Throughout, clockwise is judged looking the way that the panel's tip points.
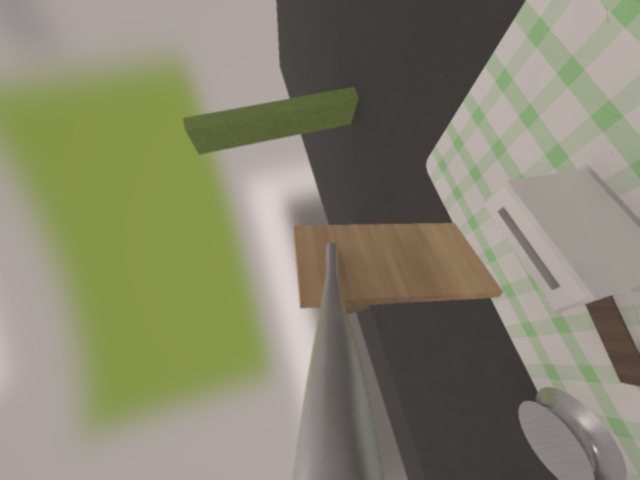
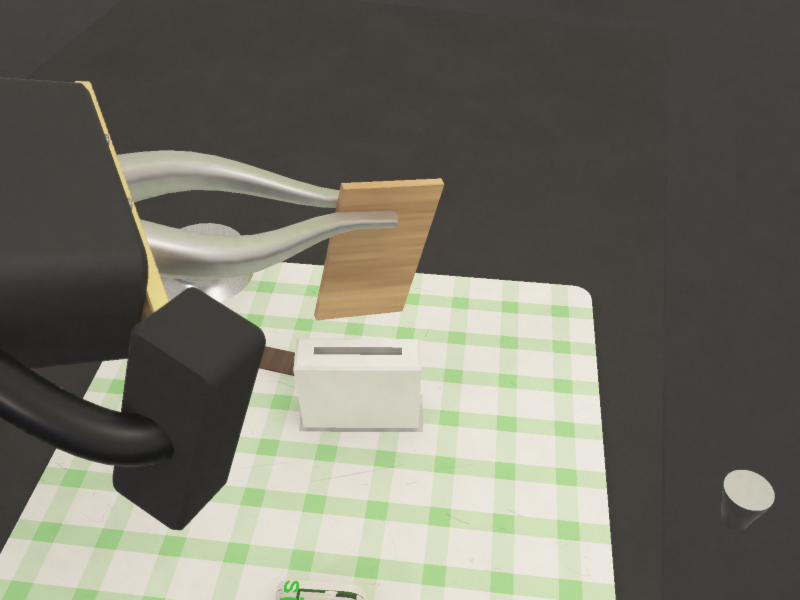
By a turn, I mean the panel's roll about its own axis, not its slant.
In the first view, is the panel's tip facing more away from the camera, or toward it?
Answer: Away
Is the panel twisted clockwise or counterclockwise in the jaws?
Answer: Clockwise
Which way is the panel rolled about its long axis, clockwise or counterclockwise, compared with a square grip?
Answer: Clockwise
